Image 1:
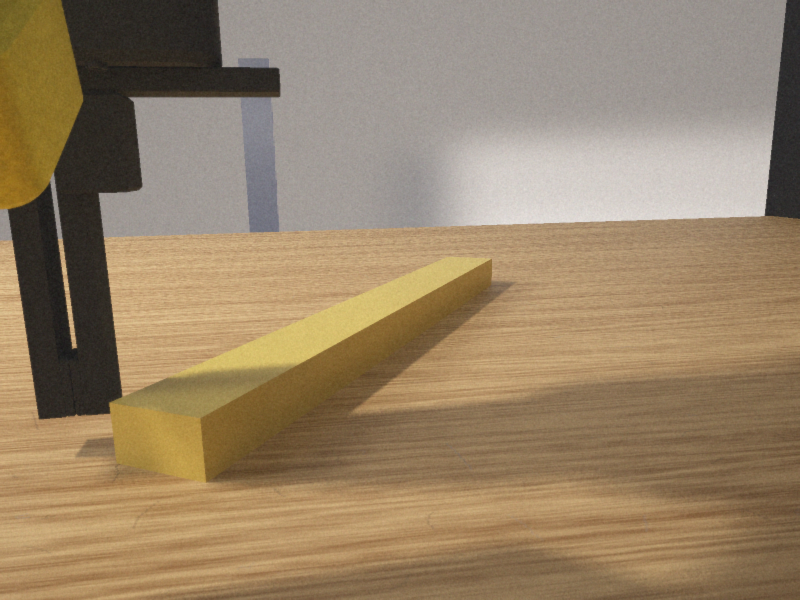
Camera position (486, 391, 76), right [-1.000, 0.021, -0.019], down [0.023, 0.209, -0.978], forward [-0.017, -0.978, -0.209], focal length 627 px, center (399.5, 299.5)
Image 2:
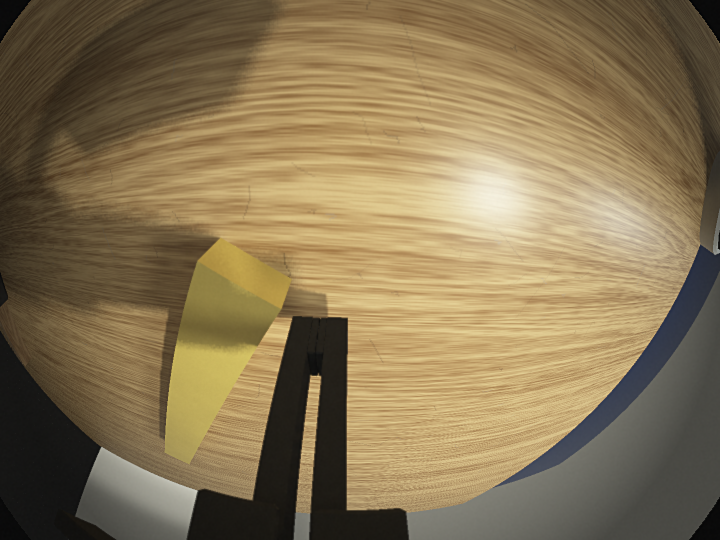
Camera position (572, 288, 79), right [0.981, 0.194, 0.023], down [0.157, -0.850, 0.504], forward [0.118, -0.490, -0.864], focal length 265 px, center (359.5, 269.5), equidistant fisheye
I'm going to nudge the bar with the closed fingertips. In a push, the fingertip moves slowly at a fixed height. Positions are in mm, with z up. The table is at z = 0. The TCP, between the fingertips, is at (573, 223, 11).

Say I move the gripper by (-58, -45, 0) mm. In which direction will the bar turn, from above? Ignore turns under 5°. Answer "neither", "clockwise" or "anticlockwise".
anticlockwise

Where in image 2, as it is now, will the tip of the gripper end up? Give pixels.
(197, 372)

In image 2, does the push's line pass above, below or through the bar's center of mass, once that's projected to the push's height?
Above it

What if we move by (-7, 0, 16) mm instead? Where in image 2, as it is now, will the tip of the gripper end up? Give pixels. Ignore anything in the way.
(292, 361)
